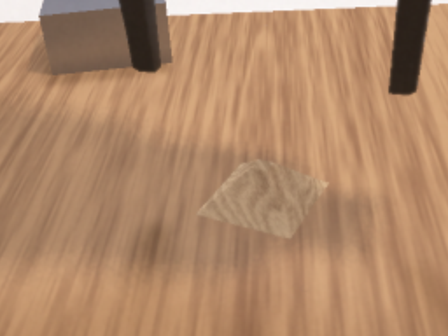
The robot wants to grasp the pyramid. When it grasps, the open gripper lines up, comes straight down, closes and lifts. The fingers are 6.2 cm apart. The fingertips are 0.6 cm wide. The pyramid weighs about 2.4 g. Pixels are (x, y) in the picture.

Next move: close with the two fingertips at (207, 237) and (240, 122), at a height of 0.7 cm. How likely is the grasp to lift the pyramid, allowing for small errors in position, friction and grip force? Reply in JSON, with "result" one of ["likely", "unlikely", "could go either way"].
{"result": "unlikely"}
